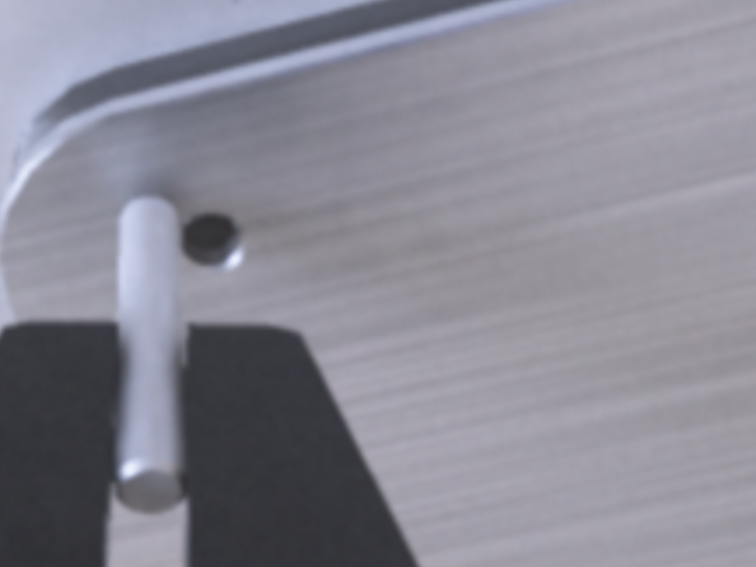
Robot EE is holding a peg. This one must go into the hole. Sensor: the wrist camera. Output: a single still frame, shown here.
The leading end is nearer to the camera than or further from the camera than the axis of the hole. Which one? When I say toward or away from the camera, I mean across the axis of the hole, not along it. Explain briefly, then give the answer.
Leading end at (150, 218), hole at (209, 243)
Gap along the axis ≈ 0.8 mm
Pushed straight in, it lands at (150, 213)
Its miss has a component of 29.8 px nearer to the camera
Scale that way ≈ 11.5 px/mm
Offset = 29.8 / 11.5 = 2.6 mm
Answer: Nearer

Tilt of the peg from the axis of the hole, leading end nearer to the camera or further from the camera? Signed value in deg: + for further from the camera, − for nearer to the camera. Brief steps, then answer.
If it were straight, the peg would be seen about 27° from end-on
It's seen about 32° from end-on
Its back end leans 32 - 27 = 5° further from the camera, so its leading end points nearer to the camera
Answer: -5

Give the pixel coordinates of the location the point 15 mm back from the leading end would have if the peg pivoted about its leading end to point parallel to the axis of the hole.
(146, 319)

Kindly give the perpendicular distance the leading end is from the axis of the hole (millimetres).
5.3
